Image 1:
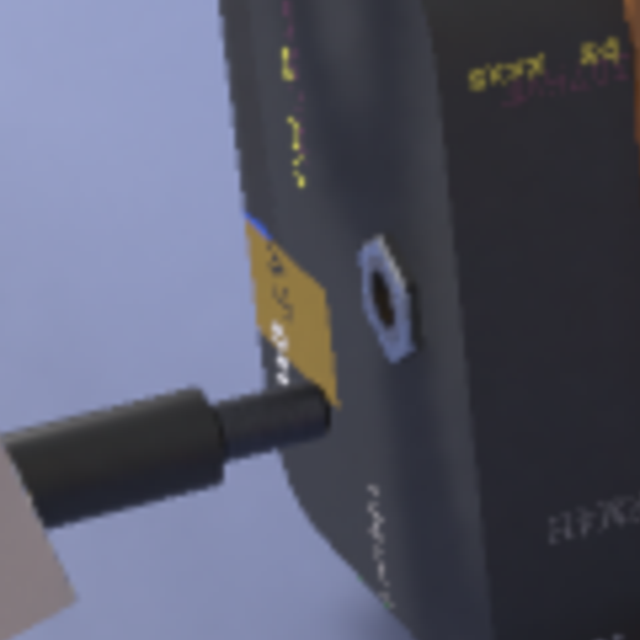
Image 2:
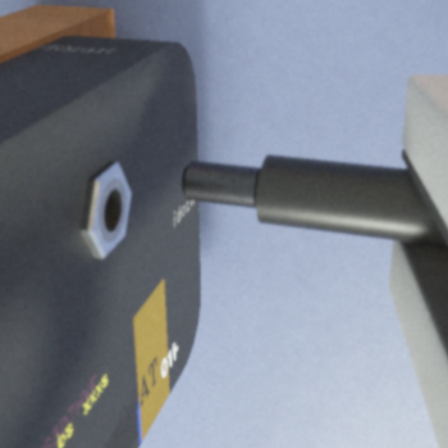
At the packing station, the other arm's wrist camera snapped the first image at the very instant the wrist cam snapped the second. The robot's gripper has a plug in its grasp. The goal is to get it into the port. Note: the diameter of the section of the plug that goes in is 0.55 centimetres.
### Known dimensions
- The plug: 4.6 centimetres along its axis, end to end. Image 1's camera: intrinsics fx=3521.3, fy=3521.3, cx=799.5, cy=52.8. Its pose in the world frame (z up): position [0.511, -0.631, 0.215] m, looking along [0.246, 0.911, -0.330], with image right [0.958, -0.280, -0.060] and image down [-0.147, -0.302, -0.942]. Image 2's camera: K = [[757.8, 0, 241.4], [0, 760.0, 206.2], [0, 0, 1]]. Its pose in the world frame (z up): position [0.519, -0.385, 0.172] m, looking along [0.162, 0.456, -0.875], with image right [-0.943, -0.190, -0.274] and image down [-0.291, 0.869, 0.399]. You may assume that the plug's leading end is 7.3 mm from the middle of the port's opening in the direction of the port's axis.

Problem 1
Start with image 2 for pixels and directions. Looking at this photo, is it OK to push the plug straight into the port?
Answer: Not yet. Shift the plug 5.2 mm toward the bottom of the picture and 6.4 mm toward the viewer. Then push it straight in.
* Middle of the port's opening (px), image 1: (382, 299)
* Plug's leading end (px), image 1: (323, 406)
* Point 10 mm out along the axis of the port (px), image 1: (278, 325)
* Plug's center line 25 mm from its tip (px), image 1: (52, 474)
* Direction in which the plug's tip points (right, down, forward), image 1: [0.88, -0.19, 0.42]
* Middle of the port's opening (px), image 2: (112, 210)
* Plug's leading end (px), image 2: (186, 179)
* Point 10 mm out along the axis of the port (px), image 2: (186, 219)
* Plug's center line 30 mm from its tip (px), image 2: (412, 206)
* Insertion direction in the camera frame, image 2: [-0.96, -0.11, 0.25]
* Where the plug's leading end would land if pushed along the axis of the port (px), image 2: (136, 174)
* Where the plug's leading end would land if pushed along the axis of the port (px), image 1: (399, 387)
